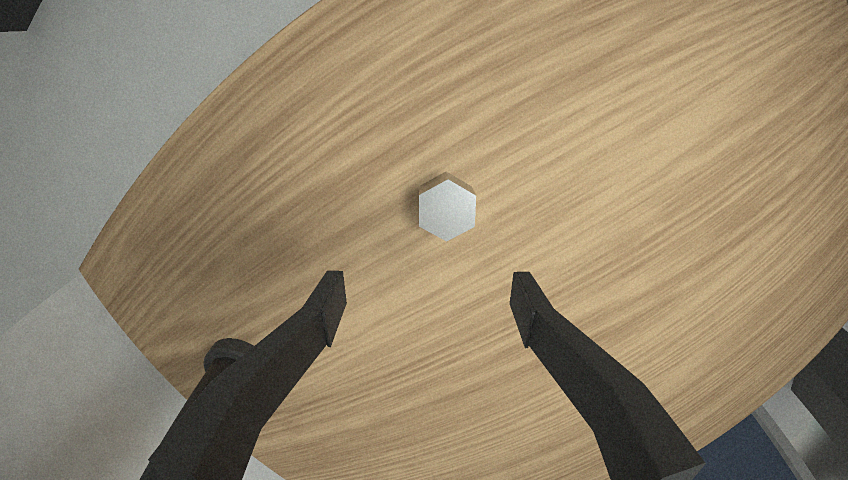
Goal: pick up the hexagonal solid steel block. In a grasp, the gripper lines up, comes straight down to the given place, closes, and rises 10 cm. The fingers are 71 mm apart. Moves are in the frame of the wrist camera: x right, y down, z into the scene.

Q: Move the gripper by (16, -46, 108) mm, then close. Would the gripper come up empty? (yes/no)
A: no

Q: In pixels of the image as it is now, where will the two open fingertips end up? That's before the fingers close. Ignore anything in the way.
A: (400, 204) and (497, 205)

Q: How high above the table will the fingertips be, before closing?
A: 10 mm

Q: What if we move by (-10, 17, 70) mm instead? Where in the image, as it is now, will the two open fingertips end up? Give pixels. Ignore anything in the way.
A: (355, 299) and (468, 300)

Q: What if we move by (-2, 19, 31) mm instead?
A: (355, 314) and (492, 315)

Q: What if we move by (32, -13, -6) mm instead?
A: (420, 257) and (585, 257)

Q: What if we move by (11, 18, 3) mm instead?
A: (372, 327) and (532, 326)

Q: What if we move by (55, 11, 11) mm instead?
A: (470, 308) and (609, 303)

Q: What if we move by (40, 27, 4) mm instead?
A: (438, 347) and (587, 340)

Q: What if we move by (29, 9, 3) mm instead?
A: (412, 306) and (568, 304)

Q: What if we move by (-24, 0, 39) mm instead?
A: (318, 276) and (449, 278)
